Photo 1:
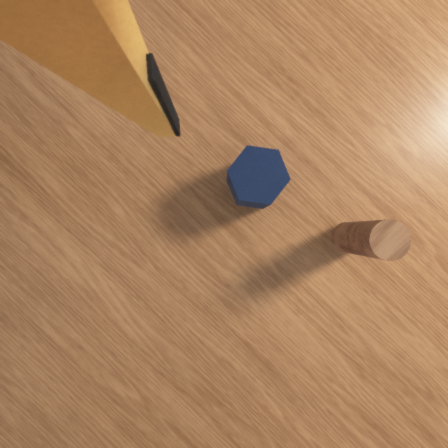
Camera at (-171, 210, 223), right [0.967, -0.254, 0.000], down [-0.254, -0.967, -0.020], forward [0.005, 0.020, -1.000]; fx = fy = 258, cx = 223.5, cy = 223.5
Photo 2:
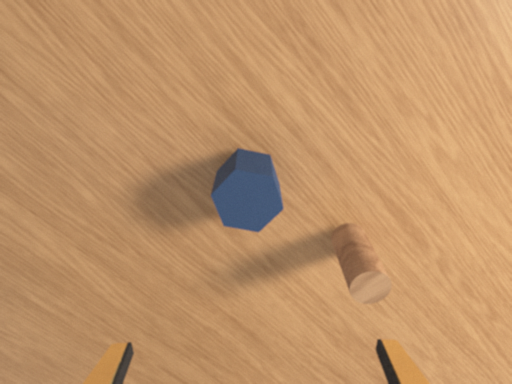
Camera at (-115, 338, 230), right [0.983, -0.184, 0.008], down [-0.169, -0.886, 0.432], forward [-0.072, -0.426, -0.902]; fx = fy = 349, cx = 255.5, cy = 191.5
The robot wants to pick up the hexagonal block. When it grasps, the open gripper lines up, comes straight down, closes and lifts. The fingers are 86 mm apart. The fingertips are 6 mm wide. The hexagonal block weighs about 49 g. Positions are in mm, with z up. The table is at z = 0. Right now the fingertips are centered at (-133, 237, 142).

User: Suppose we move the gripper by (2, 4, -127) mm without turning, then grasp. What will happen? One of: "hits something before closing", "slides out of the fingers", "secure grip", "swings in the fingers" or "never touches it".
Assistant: secure grip

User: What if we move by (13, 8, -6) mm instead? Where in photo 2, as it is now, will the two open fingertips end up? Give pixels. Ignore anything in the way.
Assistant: (165, 311) and (405, 308)

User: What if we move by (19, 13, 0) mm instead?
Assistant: (174, 312) and (431, 308)

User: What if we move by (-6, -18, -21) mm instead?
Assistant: (149, 337) and (349, 334)

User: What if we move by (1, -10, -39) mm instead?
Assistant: (167, 292) and (352, 290)

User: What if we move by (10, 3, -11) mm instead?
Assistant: (164, 313) and (393, 310)

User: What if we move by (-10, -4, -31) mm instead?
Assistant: (135, 297) and (330, 294)

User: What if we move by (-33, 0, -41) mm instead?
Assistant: (92, 283) and (276, 281)
